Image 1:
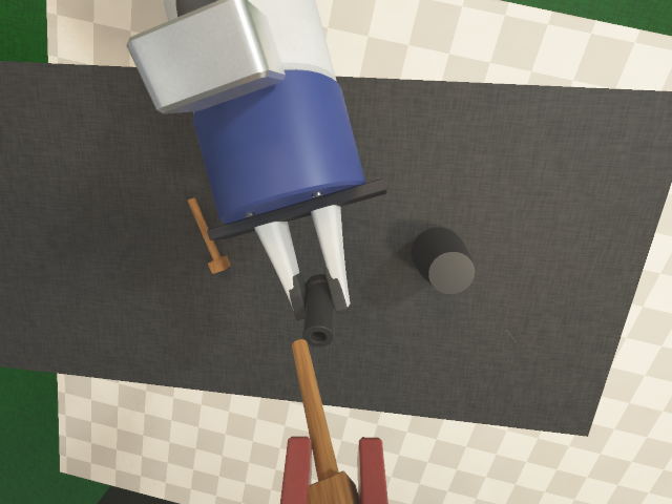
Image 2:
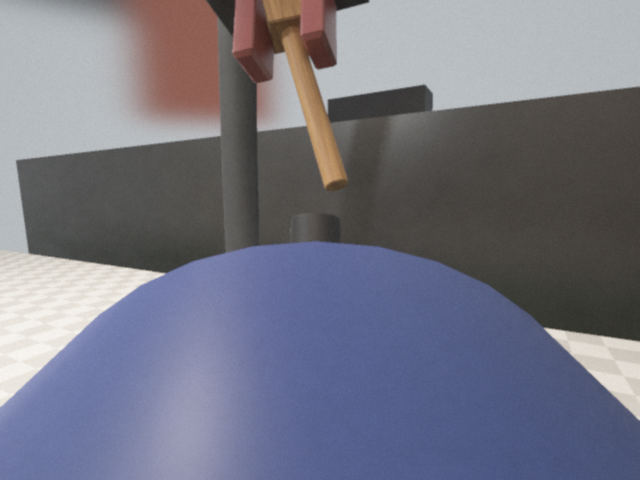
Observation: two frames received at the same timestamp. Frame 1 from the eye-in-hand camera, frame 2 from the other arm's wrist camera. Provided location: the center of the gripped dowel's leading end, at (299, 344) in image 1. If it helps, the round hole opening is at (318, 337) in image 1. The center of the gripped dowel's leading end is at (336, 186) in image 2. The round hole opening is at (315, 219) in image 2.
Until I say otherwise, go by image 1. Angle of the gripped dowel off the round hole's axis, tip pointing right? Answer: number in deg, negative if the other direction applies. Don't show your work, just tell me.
-15

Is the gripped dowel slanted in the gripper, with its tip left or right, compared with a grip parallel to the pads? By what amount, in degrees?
Left, 15°

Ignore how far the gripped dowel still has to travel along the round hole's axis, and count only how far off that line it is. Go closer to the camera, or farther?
Farther.

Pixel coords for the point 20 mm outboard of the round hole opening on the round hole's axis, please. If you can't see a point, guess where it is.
(316, 374)

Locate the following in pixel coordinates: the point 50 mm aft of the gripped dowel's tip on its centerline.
(325, 462)

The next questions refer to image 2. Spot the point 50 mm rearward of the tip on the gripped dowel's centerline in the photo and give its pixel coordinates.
(296, 51)

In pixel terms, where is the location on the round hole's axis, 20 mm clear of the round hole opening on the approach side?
(315, 158)

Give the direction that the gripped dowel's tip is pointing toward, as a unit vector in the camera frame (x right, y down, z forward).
[0.25, 0.92, -0.28]

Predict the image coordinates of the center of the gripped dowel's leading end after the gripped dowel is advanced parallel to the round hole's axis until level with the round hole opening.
(337, 212)

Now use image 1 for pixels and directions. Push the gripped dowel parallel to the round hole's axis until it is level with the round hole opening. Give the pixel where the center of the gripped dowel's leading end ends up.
(301, 330)
